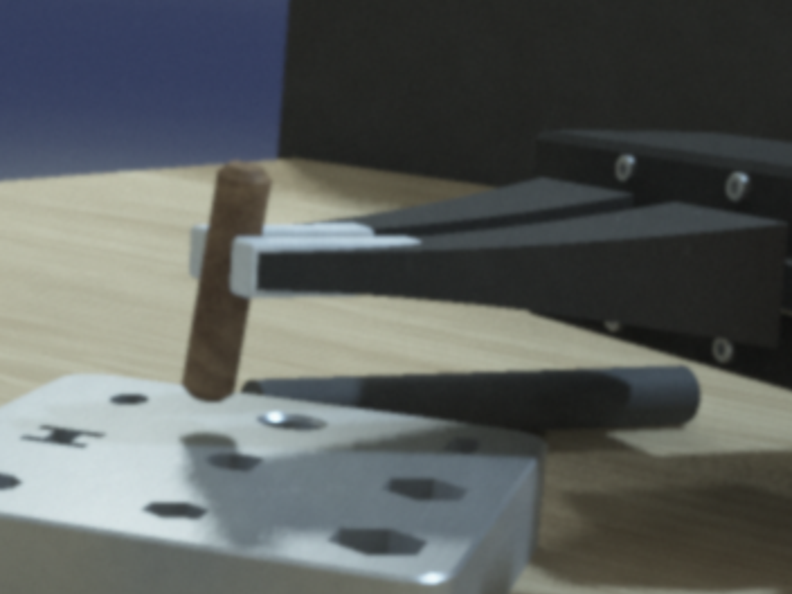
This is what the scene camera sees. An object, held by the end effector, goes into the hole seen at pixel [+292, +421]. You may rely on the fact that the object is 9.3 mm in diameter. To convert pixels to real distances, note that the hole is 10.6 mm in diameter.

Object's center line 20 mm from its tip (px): [225, 286]
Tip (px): [206, 396]
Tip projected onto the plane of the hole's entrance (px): [204, 425]
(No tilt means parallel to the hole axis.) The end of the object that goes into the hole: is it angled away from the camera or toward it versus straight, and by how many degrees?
Away from the camera, 6.4°
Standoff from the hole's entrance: 5 mm
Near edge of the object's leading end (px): [205, 402]
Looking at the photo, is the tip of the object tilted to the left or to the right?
To the left.
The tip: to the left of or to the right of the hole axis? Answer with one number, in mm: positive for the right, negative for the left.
-15
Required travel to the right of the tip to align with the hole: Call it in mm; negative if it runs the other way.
15
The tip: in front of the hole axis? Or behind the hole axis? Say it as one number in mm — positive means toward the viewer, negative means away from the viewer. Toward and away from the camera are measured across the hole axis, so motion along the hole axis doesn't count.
8
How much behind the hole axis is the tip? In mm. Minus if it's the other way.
-8
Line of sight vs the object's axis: 71.0°
